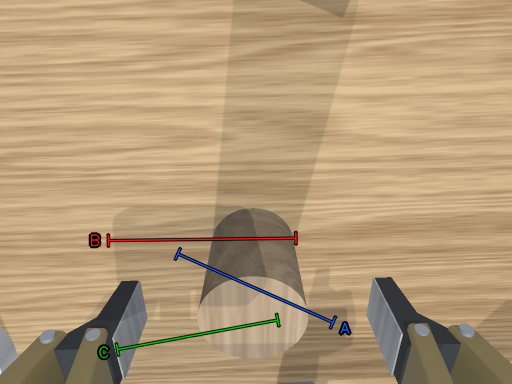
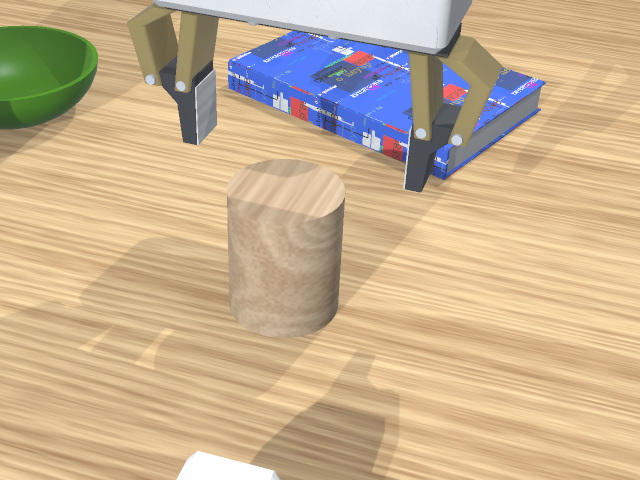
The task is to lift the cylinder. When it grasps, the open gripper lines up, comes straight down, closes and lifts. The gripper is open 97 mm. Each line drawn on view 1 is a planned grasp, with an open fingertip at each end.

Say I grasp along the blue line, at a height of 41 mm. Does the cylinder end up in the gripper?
Yes

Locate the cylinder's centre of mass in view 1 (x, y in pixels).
[252, 276]
